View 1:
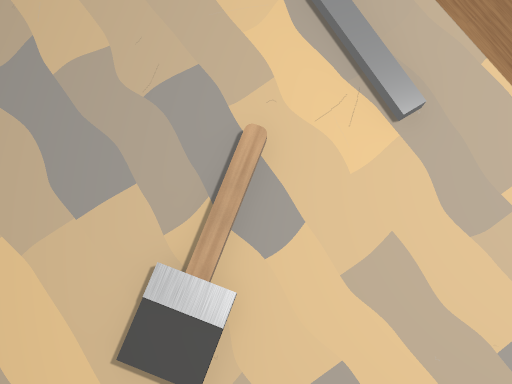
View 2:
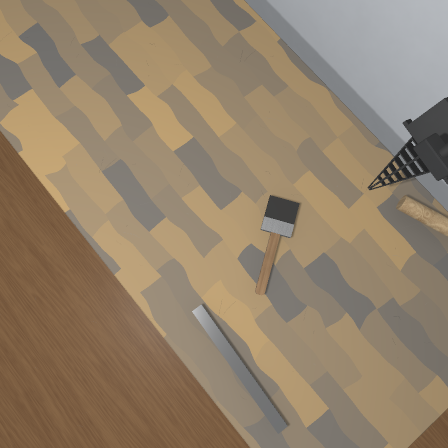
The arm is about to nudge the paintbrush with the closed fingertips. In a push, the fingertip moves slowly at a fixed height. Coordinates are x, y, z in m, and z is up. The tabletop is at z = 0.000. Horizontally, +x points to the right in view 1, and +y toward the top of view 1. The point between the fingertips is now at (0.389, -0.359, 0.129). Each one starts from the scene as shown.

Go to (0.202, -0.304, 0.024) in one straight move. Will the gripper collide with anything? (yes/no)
yes

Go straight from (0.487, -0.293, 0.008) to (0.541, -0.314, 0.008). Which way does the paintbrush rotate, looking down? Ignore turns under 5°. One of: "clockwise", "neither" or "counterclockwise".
neither

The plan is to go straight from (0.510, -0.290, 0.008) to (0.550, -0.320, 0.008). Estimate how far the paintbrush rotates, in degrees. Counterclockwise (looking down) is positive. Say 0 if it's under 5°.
-14

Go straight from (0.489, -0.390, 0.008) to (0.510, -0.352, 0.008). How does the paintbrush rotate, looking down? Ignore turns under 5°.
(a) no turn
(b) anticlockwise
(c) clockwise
a

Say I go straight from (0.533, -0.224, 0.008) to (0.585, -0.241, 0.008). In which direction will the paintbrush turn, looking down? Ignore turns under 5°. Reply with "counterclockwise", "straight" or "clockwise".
clockwise

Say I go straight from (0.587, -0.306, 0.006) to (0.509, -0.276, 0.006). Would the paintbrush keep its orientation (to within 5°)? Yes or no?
No

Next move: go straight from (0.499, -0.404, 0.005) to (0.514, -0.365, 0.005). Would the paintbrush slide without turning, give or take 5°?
Yes

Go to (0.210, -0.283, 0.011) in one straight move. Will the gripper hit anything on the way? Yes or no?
Yes

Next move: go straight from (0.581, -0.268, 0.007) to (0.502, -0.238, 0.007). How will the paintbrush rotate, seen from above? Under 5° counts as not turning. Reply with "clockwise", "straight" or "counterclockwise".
counterclockwise

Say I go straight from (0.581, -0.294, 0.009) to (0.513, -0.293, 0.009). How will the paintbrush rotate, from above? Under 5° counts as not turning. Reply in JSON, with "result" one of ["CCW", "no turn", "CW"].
{"result": "CCW"}

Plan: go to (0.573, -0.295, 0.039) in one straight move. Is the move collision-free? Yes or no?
Yes

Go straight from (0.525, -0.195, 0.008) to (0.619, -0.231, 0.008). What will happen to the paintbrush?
It slides, and turns clockwise by about 25° (seen from above).

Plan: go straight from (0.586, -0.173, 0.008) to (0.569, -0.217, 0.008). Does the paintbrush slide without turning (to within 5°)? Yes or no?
Yes

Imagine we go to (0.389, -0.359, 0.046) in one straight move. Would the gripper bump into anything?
No.
